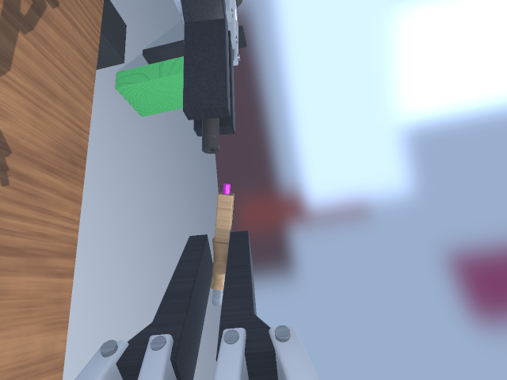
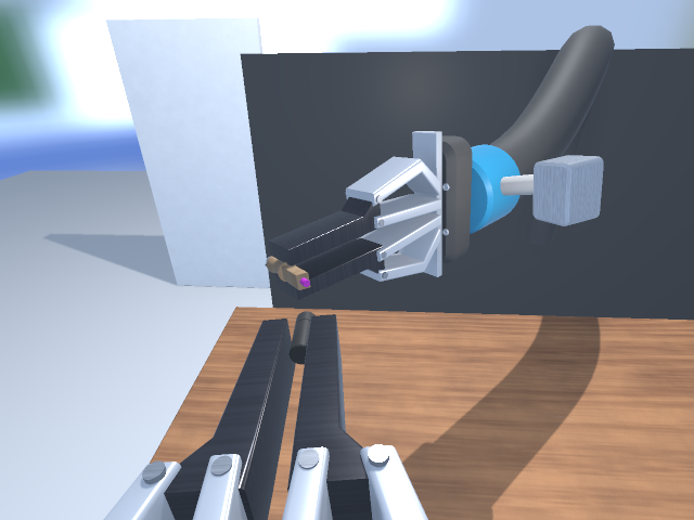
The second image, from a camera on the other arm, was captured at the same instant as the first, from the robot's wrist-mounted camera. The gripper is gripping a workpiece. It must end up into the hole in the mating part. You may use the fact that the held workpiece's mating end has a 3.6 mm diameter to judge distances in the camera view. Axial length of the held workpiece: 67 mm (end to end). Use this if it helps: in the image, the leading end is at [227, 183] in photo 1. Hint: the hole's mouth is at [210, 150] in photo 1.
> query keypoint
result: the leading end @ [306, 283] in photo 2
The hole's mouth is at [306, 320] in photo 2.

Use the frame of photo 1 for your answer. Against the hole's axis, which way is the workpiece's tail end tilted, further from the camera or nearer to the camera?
further

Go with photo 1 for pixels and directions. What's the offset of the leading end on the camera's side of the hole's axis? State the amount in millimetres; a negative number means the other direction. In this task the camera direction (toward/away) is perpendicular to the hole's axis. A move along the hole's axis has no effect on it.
1

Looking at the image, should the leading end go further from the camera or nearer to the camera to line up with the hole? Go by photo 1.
further

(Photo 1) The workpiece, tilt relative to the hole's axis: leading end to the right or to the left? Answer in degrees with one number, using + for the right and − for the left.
5

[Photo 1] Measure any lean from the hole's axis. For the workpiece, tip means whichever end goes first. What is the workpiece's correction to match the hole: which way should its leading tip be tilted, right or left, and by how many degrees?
Left, 5 degrees

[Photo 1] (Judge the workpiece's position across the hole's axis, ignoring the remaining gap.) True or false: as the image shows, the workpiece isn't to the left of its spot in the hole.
True
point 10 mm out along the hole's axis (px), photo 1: [210, 168]
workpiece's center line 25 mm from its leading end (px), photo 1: [223, 230]
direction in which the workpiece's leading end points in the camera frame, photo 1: [0.09, -0.98, -0.19]
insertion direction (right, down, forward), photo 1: [-0.05, -0.96, 0.28]
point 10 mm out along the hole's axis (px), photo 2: [308, 308]
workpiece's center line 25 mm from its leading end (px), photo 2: [290, 273]
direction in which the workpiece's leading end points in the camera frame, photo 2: [0.44, 0.15, -0.89]
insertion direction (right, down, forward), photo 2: [0.01, 0.39, -0.92]
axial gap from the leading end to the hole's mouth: 19 mm
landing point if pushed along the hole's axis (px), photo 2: [303, 303]
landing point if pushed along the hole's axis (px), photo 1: [226, 149]

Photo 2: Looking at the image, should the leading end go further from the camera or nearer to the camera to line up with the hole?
further

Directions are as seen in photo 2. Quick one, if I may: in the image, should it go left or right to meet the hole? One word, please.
right

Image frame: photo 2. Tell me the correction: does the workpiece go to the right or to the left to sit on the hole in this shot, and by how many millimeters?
To the right, 3 millimeters
